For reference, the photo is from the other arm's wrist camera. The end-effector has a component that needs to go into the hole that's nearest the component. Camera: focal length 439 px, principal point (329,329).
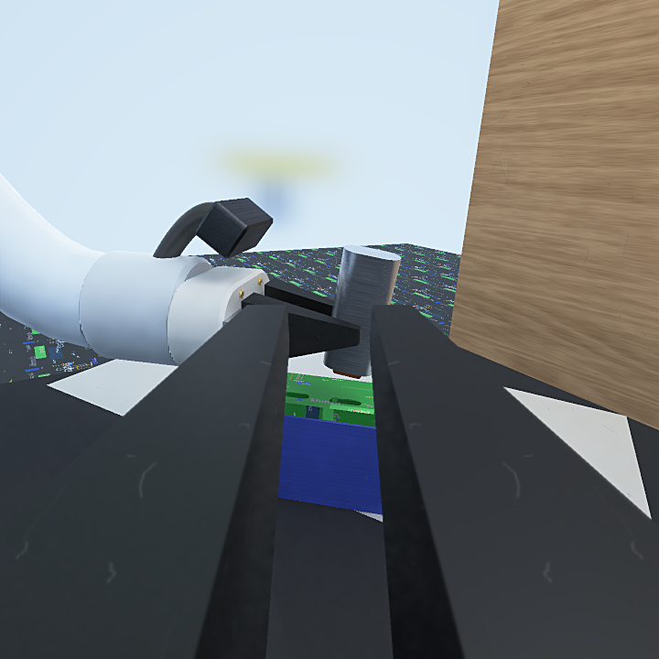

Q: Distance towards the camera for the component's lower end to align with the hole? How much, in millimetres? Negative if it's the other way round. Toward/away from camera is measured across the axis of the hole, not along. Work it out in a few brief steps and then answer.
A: Tip at (346,374), hole at (345,401)
Gap along the axis ≈ 20.7 mm
Pushed straight in, it lands at (344,403)
Its miss has a component of 2.0 px closer to the camera
Scale that way ≈ 0.73 px/mm
Offset = 2.0 / 0.73 = 2.7 mm
=> -2.7

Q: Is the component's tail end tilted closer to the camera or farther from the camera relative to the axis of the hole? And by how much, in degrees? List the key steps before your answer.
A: If it were straight, the component would be seen about 65° from end-on
It's seen about 61° from end-on
Its tail end leans 65 - 61 = 4° closer to the camera, so its tip points farther from the camera
=> closer, 4°

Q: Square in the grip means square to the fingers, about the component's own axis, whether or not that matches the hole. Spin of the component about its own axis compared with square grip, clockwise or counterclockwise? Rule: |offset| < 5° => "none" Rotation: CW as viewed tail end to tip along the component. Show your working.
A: Across its tip, its midline runs from (333,371) to (360,378)
Square in the fingers, that would run from (333,371) to (360,378)
So it's rolled about 0°
=> none

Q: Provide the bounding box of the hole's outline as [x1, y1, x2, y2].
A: [329, 397, 361, 405]

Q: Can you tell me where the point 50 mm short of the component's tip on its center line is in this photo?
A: (361,302)
